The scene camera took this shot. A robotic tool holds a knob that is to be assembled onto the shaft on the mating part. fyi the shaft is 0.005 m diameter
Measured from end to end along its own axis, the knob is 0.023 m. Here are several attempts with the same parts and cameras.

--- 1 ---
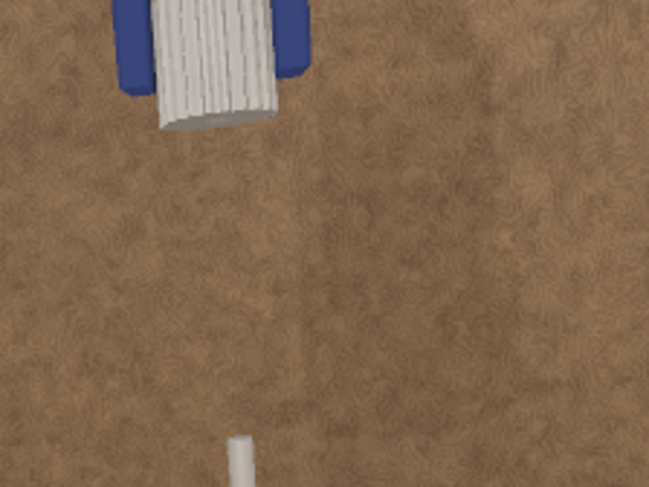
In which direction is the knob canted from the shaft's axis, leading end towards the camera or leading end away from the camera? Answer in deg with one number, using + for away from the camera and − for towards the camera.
-9
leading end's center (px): (218, 120)

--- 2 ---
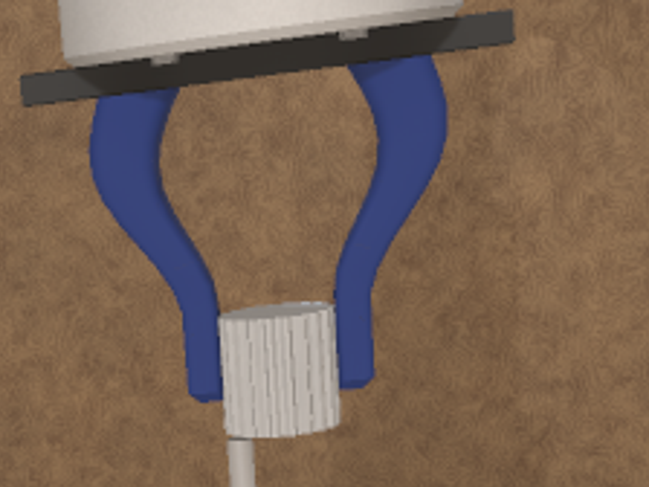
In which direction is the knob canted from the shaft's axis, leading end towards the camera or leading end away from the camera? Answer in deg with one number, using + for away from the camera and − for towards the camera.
0
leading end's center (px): (282, 426)

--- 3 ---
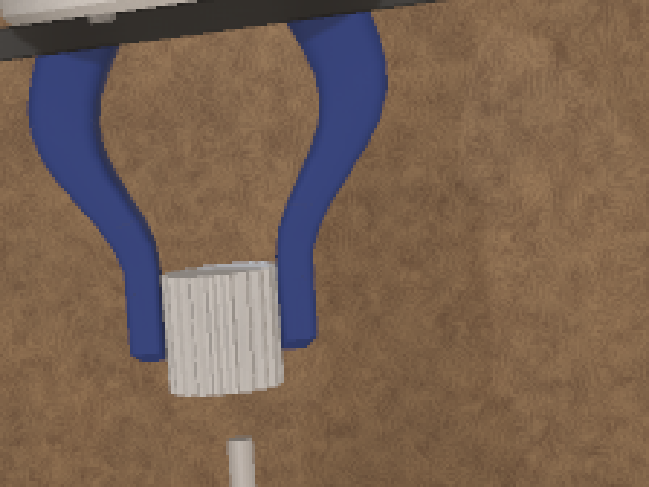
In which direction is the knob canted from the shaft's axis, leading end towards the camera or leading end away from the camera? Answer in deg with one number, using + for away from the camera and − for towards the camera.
0
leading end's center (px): (226, 386)
